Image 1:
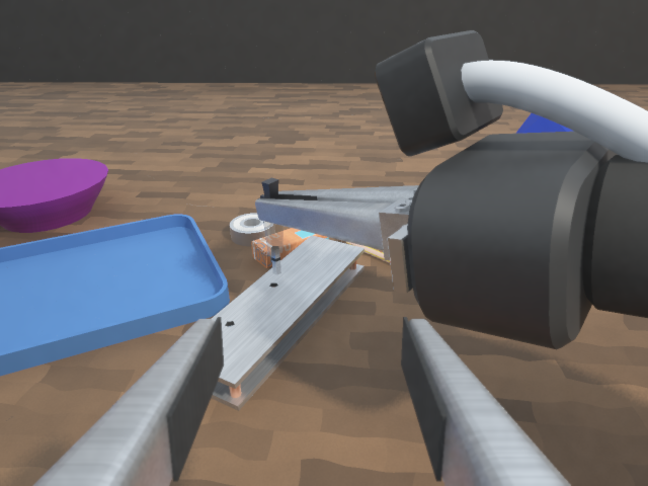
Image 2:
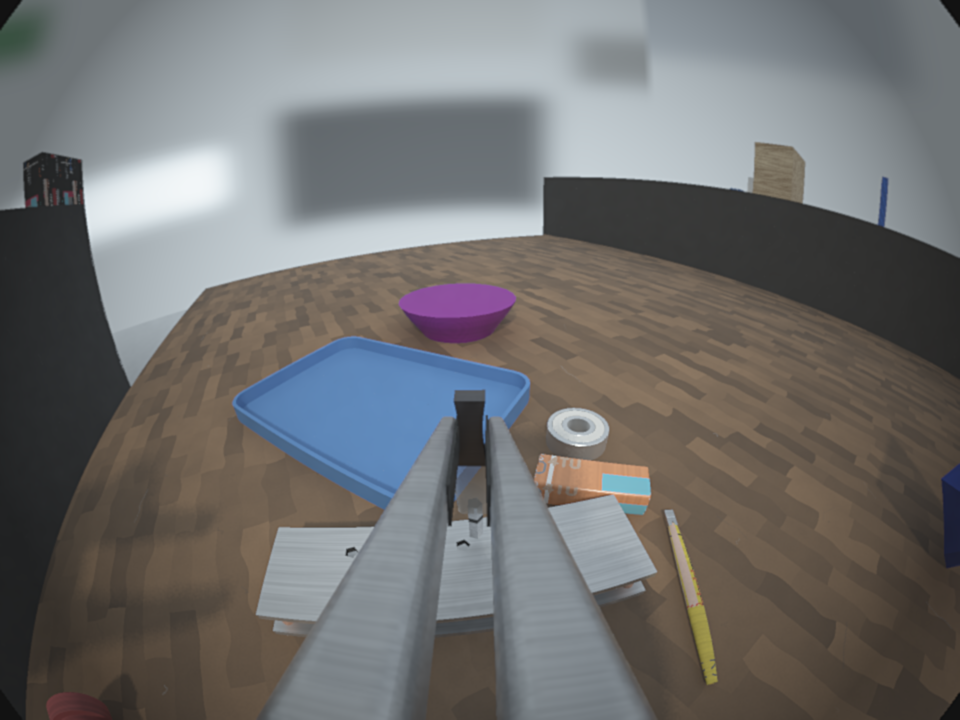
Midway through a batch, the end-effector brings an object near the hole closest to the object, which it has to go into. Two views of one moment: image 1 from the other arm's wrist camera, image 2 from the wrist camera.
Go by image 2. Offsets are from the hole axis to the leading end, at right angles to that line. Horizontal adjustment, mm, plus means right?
-4.7 mm
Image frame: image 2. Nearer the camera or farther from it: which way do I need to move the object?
Nearer the camera.
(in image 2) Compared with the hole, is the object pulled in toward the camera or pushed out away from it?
Pushed out
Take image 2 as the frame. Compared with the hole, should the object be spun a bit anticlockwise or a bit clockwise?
anticlockwise
